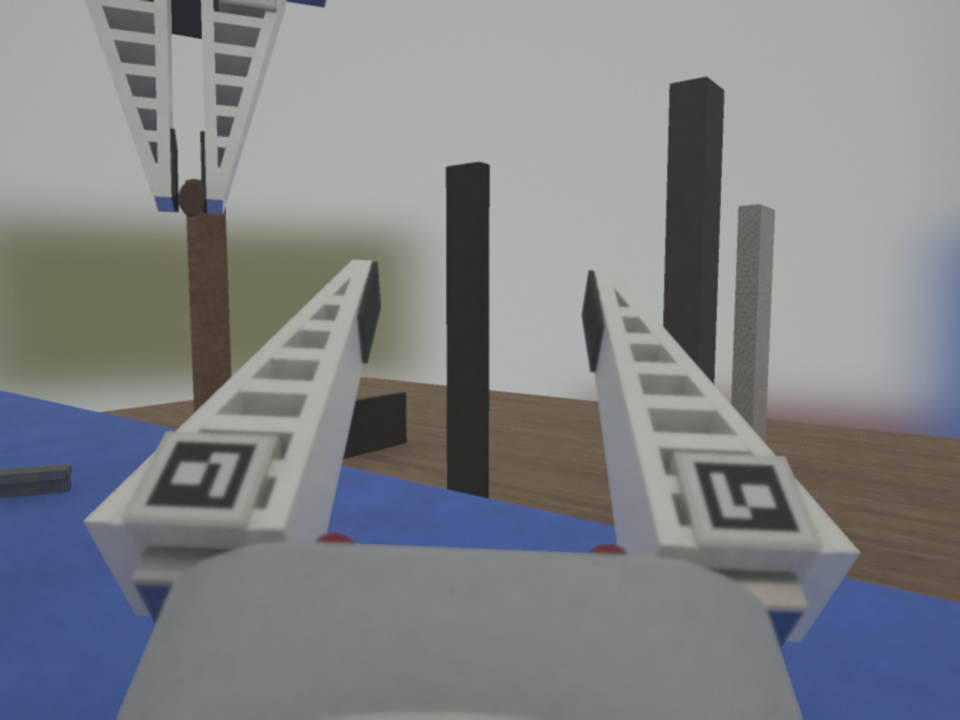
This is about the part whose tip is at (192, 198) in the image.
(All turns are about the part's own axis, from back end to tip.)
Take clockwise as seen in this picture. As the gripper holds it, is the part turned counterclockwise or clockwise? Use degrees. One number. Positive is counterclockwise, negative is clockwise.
-11
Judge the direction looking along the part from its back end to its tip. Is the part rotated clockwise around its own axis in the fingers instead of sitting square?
No
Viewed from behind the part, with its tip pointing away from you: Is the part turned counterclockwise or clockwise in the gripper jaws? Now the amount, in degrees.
11 degrees counterclockwise
